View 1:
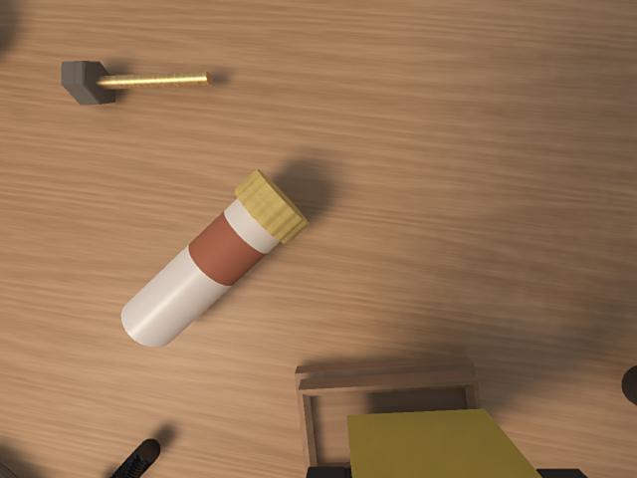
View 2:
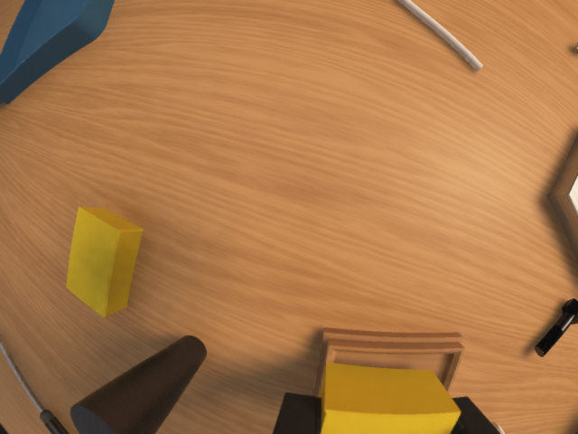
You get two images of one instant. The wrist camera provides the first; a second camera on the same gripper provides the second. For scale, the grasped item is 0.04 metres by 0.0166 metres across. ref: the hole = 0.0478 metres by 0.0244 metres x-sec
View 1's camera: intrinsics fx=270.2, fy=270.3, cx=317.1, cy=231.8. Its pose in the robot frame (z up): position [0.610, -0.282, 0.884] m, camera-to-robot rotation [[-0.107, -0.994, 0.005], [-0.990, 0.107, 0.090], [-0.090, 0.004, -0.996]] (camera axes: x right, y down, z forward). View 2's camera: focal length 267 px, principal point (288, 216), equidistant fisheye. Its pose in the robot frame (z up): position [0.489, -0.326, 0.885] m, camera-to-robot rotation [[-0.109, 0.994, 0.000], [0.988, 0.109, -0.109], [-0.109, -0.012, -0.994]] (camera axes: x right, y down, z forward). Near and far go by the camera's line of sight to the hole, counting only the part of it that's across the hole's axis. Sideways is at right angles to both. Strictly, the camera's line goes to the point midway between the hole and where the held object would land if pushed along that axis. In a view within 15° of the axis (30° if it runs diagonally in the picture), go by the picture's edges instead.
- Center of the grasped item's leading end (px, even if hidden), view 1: (415, 437)
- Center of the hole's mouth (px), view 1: (390, 435)
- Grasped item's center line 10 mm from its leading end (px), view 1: (428, 467)
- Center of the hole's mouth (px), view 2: (393, 383)
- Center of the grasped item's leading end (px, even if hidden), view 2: (375, 385)
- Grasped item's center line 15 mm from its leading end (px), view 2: (382, 409)
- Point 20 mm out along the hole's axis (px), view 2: (407, 416)
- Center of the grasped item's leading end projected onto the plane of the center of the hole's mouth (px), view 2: (375, 383)
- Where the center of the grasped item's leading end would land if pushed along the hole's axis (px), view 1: (414, 434)
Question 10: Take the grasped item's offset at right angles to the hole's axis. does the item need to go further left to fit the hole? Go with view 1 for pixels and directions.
yes
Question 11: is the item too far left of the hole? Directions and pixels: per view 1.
no
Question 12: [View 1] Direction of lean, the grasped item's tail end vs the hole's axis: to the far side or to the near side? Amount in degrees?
2.3° to the far side
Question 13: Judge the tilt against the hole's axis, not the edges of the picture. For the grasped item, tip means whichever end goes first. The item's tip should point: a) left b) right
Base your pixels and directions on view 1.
b
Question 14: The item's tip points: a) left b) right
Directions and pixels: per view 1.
a
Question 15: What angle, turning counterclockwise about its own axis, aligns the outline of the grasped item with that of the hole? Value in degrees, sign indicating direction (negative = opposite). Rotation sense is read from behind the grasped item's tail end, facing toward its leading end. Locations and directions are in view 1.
1.7
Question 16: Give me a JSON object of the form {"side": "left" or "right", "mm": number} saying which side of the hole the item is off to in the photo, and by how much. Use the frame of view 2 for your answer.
{"side": "left", "mm": 6}
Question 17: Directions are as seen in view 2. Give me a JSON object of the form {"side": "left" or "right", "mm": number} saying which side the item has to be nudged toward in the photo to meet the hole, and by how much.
{"side": "right", "mm": 6}
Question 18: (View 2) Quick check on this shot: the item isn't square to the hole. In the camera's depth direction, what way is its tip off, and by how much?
Away from the camera, 2.8°
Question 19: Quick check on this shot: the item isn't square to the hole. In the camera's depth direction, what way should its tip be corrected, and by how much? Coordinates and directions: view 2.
Toward the camera, 2.8°
